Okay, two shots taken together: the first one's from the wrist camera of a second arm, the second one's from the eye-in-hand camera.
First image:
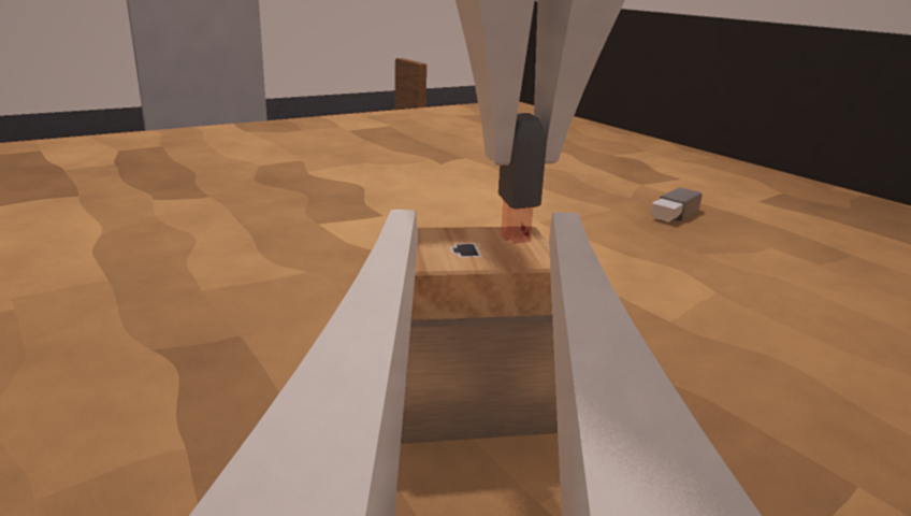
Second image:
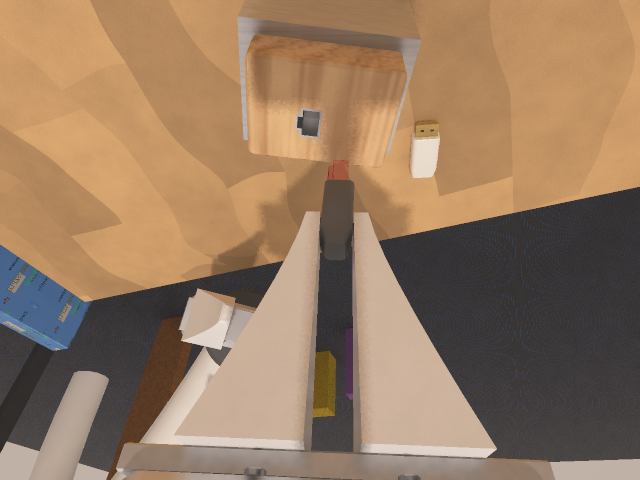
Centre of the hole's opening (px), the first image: (467, 250)
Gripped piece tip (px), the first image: (516, 236)
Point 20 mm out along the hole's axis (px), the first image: (470, 203)
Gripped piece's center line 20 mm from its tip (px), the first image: (520, 187)
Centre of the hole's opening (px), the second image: (310, 123)
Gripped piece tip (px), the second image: (341, 169)
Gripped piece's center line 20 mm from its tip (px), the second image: (338, 201)
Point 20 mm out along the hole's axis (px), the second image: (307, 150)
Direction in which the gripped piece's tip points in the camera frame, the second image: [0.09, -0.78, 0.62]
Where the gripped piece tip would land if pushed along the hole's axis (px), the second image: (341, 154)
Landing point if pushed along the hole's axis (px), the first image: (514, 264)
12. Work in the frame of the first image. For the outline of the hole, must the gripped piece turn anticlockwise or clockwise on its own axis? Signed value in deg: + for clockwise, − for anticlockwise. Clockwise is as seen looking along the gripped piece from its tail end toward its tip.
7
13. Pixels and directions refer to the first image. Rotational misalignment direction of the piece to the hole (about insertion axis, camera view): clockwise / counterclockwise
counterclockwise
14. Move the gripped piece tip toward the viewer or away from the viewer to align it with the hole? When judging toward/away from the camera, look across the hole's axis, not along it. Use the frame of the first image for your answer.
Away
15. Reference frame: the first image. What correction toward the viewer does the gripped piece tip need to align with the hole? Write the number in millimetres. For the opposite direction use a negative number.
-10.2
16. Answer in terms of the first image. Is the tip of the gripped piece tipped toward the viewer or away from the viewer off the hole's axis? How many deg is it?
4° away
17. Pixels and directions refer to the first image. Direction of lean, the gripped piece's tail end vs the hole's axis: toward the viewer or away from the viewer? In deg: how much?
4° toward
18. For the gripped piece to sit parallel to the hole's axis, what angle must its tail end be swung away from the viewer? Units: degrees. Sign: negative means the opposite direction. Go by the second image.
-3
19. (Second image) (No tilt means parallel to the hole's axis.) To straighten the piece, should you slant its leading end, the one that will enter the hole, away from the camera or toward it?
away
